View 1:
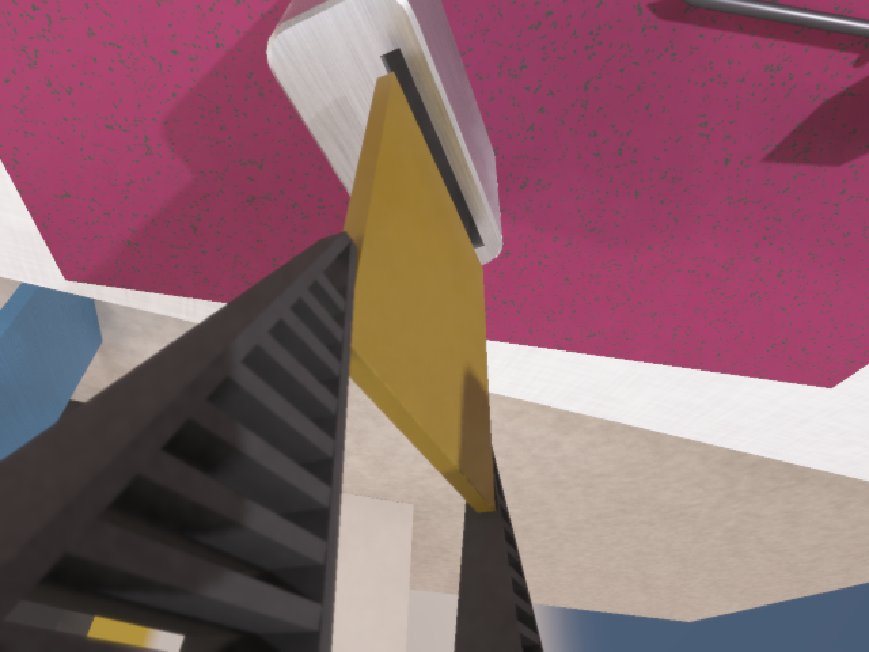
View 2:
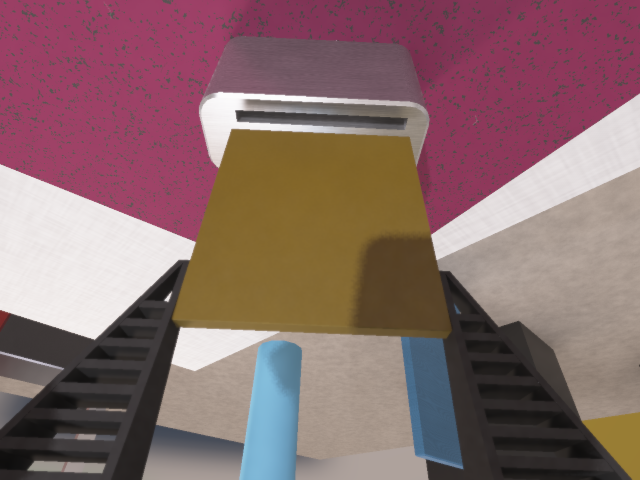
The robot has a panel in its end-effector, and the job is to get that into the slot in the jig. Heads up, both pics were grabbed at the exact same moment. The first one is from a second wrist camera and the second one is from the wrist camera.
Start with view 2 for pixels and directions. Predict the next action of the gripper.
It's lined up and straight, so guide it straight in.
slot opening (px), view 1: (440, 165)
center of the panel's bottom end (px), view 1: (438, 188)
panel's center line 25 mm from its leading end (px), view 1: (436, 255)
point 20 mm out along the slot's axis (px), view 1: (438, 213)
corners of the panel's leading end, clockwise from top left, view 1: (377, 77), (393, 70), (482, 267), (470, 271)
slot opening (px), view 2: (321, 120)
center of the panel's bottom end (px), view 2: (320, 137)
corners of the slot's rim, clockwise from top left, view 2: (234, 109), (407, 118), (405, 130), (236, 122)
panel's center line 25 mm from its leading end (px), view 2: (318, 186)
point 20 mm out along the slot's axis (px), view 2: (319, 154)
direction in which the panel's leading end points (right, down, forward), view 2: [0.03, -0.77, 0.64]
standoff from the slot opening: 9.9 mm
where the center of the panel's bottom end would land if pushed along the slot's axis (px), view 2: (321, 120)
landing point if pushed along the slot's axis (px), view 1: (439, 166)
